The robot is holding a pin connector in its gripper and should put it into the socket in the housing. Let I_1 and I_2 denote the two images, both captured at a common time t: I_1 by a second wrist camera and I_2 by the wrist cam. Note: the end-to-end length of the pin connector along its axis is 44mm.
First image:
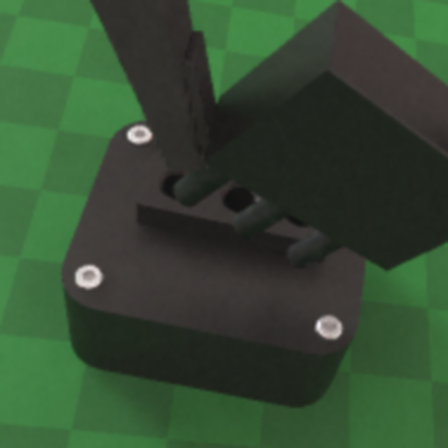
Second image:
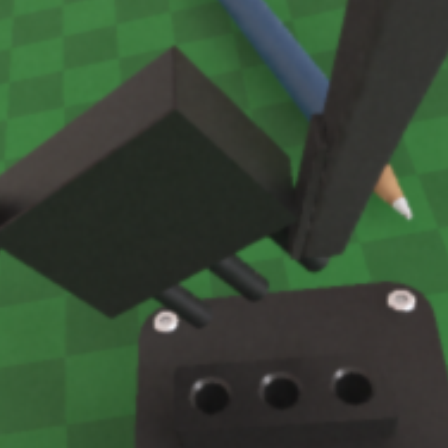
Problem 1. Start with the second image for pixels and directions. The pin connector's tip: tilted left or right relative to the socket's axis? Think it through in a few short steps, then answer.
Tip at (257, 289)
30 mm back along its center line: (139, 197)
If it were straight, that would be at (237, 165)
The difference has a component of 103.6 px left
At about 6.84 px/mm, that's 103.6 / 6.84 = 15.1 mm
Its top leans asin(15.1 / 30) = 30° that way, so its tip points right
Answer: Right

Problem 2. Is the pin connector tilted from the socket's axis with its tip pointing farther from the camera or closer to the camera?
Closer

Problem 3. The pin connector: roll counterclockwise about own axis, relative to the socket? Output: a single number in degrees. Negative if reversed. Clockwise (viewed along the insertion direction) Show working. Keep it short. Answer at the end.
Across its tip, its midline runs from (193, 321) to (329, 254)
Matched to the socket, that would run from (193, 319) to (329, 256)
So it's rolled about 2° counterclockwise
Answer: 2

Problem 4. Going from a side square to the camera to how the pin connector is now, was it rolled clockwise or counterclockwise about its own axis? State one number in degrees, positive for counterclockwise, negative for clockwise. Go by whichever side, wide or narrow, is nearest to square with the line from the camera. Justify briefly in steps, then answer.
Across its tip, its midline runs from (193, 321) to (329, 254)
Square to the camera, that would run from (206, 354) to (310, 224)
So it's rolled about 35° clockwise
Answer: -35

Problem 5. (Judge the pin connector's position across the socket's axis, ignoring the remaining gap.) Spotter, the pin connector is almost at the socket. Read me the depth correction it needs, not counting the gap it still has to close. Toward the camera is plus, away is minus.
+13.9 mm
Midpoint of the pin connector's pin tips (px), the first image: (244, 226)
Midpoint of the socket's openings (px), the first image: (240, 197)
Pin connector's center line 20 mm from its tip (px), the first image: (320, 179)
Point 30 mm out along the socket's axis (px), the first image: (260, 89)
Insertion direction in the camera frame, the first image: [-0.21, 0.56, 0.80]
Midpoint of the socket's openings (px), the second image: (280, 390)
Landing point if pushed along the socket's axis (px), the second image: (263, 325)
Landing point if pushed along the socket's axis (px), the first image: (237, 259)
